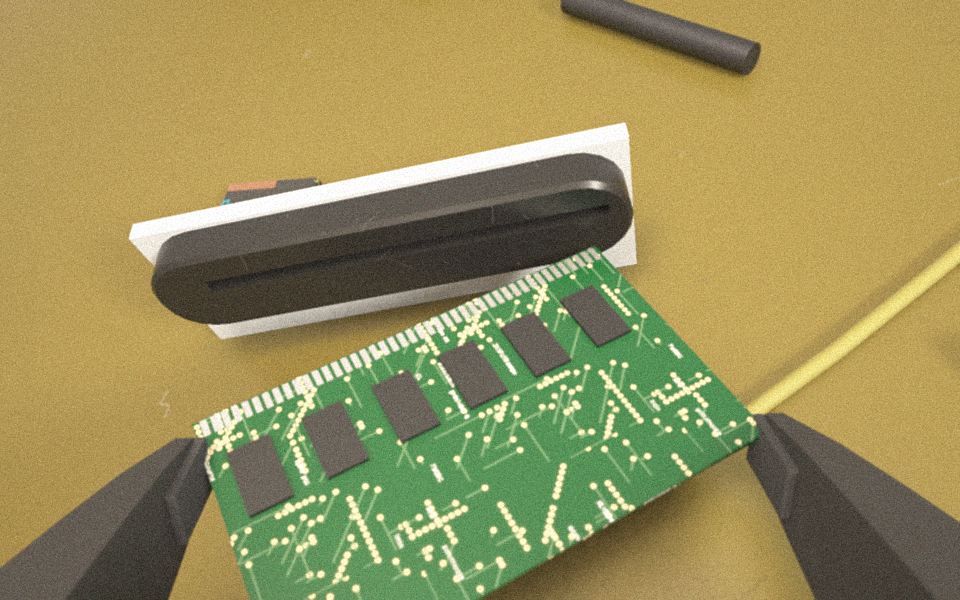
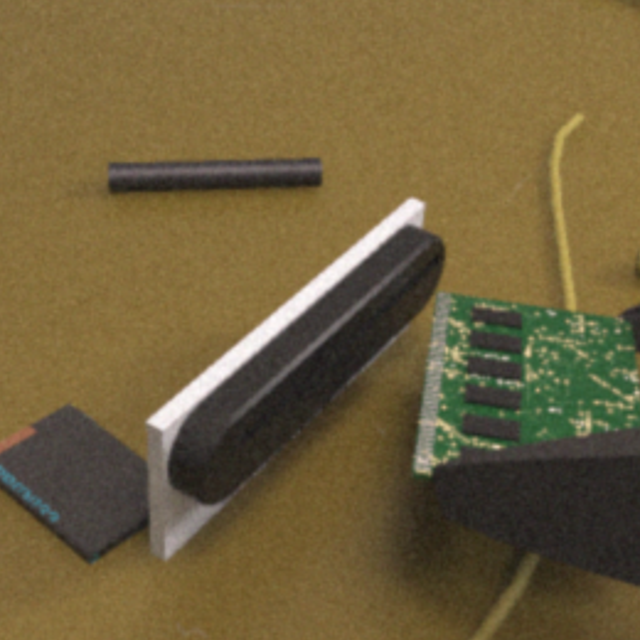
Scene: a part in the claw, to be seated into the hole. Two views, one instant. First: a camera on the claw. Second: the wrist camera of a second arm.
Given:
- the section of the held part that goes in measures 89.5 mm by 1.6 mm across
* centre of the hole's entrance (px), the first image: x=402, y=250
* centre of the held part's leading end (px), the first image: x=410, y=329
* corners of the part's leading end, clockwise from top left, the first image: x=203, y=418, x=586, y=249, x=585, y=254, x=205, y=422
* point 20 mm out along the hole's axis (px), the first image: x=402, y=324
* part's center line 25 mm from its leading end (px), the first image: x=468, y=421
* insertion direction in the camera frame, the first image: [-0.07, -0.80, 0.60]
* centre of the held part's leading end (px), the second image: x=425, y=373
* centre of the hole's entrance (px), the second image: x=348, y=342
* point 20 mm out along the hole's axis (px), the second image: x=416, y=374
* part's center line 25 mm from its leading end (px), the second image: x=525, y=388
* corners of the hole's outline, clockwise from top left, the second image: x=239, y=437, x=439, y=253, x=437, y=264, x=239, y=449
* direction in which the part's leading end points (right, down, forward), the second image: [-0.99, -0.15, 0.02]
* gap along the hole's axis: 22 mm
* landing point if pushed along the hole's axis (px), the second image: x=351, y=339
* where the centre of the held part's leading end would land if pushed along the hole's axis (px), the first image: x=409, y=248
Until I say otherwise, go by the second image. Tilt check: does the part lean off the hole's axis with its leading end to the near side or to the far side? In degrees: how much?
19° to the near side
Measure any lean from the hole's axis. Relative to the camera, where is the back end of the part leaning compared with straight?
Away from the camera
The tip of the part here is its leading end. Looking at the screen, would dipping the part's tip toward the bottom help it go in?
No
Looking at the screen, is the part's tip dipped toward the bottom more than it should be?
Yes
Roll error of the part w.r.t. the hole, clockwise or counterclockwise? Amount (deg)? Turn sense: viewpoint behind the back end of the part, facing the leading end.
11° clockwise
